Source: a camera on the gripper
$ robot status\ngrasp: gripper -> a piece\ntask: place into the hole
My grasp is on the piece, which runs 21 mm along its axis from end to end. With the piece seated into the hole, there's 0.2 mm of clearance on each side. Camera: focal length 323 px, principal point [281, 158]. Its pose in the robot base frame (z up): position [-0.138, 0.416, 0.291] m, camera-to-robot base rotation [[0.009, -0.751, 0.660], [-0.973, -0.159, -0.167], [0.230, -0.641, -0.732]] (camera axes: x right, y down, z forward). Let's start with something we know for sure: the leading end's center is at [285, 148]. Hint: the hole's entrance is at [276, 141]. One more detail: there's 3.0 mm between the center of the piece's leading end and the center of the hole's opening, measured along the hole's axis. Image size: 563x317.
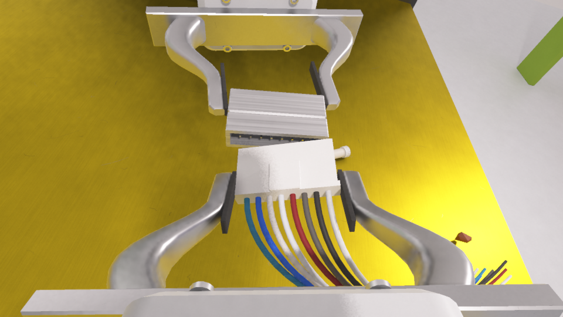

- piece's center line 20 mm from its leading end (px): [286, 192]
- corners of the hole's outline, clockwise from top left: [229, 133], [324, 139], [320, 149], [230, 144]
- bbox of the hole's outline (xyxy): [229, 133, 324, 149]
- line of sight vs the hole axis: 52 deg
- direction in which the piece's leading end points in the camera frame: [-0.01, -0.82, 0.57]
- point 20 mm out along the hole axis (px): [277, 185]
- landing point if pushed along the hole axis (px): [285, 142]
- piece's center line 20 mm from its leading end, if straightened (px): [286, 192]
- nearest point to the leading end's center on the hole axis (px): [276, 147]
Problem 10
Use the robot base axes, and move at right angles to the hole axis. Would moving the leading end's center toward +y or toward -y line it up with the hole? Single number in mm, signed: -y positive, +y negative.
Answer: -4
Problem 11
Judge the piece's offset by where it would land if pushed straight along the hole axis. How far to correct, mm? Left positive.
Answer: 4 mm
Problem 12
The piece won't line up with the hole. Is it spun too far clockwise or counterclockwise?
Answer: It's spun 16° too far counterclockwise.
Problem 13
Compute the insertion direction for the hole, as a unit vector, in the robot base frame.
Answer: [0.99, 0.04, 0.10]
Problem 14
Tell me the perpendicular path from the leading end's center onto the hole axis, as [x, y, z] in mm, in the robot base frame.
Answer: [-0.1, 3.5, -0.5]
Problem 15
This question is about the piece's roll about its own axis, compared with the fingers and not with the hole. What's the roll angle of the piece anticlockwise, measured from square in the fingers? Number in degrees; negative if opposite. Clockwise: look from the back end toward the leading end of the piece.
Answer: 8
